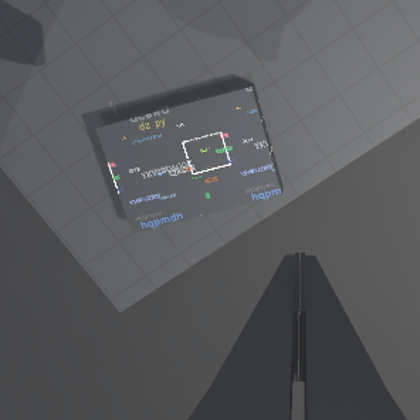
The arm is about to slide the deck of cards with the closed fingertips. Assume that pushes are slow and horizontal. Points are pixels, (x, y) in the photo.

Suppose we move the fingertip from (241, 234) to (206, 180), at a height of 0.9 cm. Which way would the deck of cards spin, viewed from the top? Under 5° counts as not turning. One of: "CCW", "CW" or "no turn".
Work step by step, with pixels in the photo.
In the photo, it goes mostly up.
The center of mass is at (193, 158).
The push's line passes through the center of mass.
Pushing up, through the center of mass, slides it with almost no turn.
Answer: no turn
